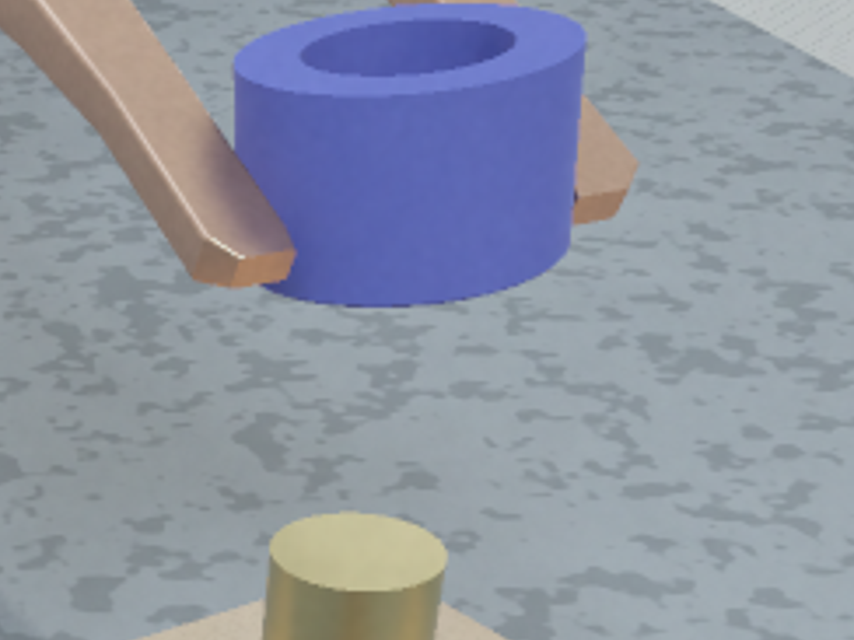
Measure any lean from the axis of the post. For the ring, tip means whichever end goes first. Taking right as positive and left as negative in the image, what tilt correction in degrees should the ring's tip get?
-5°

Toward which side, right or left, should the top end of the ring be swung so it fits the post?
right
